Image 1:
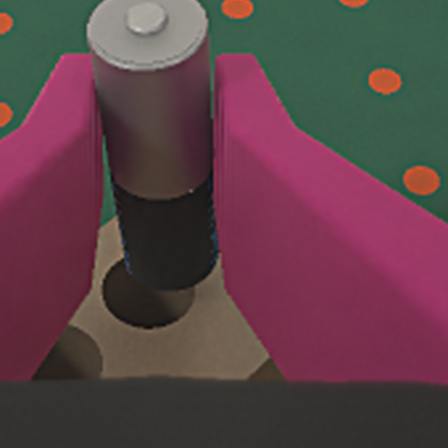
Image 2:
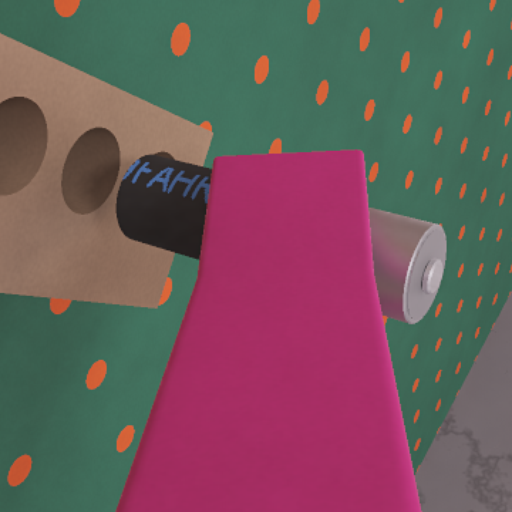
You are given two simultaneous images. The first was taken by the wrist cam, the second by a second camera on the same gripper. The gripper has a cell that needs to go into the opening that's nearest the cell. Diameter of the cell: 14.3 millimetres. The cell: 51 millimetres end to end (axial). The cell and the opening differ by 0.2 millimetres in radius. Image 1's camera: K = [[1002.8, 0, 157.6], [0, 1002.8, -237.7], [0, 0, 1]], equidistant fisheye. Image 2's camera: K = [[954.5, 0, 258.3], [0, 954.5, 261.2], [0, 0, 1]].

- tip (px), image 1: (171, 253)
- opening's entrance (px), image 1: (148, 289)
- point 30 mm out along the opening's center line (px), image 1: (147, 179)
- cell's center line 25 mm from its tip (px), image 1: (160, 154)
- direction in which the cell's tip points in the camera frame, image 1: [0.07, 0.87, 0.49]
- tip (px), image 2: (142, 197)
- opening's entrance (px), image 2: (91, 171)
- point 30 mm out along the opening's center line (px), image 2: (247, 222)
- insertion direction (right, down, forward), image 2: [-0.85, -0.30, 0.43]
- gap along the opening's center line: 9 mm
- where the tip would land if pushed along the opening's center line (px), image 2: (101, 183)
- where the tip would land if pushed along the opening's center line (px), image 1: (171, 281)
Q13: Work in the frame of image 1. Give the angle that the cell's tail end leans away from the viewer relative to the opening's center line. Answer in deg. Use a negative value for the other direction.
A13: 0
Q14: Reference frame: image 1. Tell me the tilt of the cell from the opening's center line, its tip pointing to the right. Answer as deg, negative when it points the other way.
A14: 4
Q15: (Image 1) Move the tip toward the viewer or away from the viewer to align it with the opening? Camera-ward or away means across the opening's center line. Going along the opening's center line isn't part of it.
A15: toward
